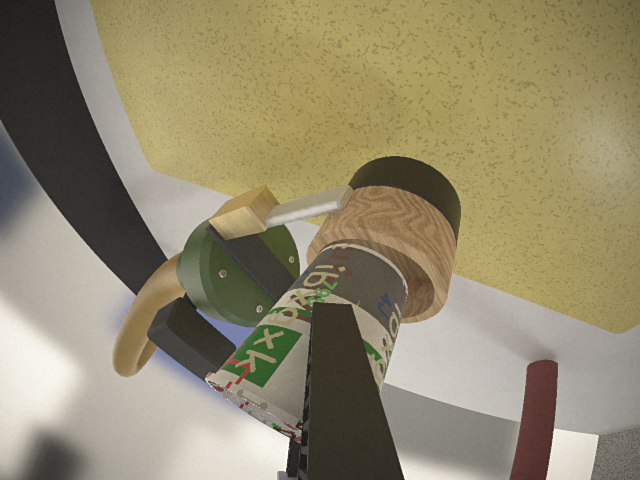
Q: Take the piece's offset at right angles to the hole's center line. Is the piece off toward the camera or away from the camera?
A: toward the camera

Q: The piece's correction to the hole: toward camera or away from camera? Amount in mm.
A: Away from camera, 5.1 mm.

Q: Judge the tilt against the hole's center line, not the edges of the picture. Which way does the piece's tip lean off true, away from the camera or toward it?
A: Away

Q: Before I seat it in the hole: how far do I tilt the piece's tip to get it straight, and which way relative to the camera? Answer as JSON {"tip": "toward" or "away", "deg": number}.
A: {"tip": "toward", "deg": 5}

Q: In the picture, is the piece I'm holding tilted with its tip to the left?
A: No

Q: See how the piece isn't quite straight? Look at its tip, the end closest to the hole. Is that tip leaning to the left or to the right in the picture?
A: Right

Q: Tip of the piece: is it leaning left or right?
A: Right.

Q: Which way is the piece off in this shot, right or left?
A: It's off to the left.

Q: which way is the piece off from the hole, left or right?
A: left
